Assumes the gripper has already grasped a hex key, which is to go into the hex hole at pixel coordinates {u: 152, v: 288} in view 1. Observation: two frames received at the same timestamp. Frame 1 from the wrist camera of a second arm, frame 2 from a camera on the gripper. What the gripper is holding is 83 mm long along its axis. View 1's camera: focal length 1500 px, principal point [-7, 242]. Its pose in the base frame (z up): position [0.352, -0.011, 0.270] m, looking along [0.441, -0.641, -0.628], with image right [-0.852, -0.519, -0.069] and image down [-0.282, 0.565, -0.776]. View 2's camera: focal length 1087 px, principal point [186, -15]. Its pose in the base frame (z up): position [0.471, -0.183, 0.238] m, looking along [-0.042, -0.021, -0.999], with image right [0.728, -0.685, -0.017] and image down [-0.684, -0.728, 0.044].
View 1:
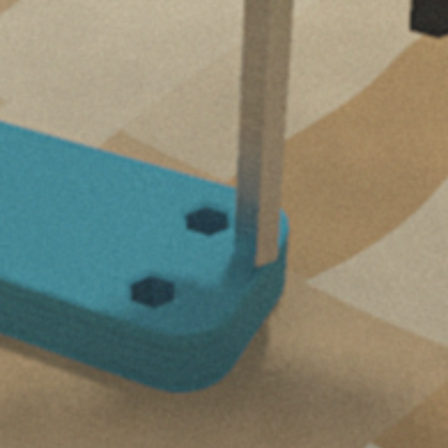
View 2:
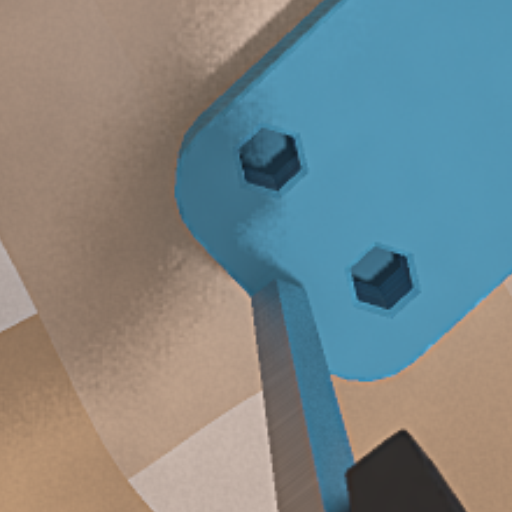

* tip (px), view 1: [255, 253]
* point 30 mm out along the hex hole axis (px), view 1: [152, 168]
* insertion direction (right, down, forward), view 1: [0.07, 0.78, 0.63]
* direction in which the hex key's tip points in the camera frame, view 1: [0.07, 0.78, 0.63]
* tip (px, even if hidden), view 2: [280, 308]
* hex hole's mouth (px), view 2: [270, 160]
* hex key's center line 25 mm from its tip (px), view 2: [293, 373]
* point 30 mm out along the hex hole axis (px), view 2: [284, 209]
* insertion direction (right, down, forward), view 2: [0.02, -0.04, 1.00]
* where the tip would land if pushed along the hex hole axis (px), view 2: [279, 304]
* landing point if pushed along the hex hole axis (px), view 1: [254, 259]
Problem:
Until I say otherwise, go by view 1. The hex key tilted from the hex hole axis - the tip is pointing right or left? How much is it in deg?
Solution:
0.0 deg
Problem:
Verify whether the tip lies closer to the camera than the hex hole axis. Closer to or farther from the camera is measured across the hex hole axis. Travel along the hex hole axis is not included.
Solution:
no
